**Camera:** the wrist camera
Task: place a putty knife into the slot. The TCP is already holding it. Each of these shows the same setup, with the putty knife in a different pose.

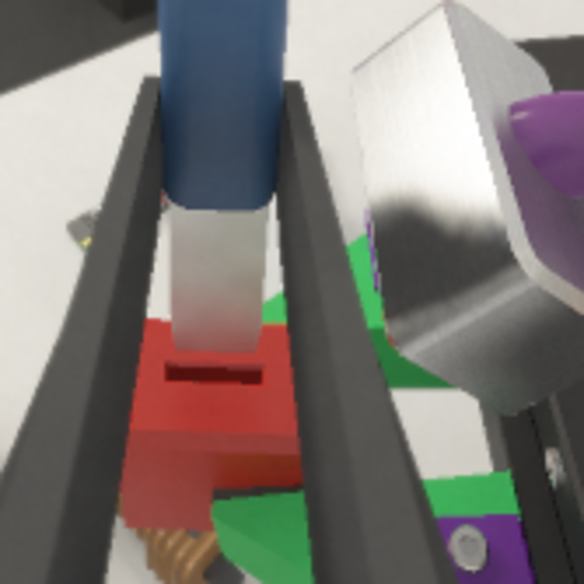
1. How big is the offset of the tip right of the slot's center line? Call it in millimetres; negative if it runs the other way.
0.0
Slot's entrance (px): [214, 373]
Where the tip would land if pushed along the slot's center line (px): [214, 373]

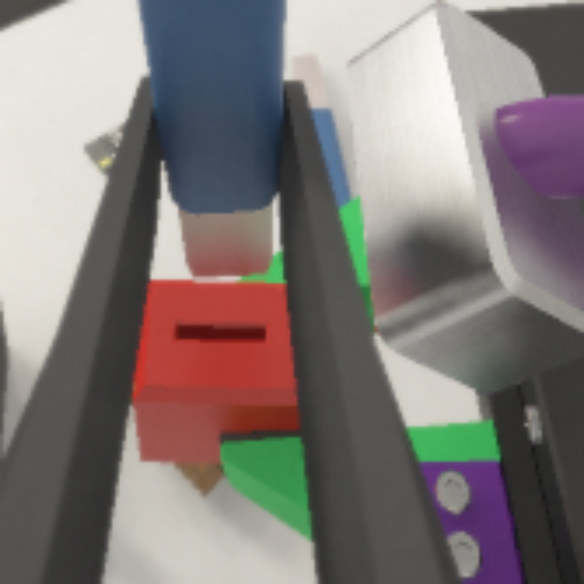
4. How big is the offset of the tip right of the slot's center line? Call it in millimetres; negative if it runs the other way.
1.6
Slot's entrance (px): [220, 332]
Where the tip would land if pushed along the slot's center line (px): [229, 311]
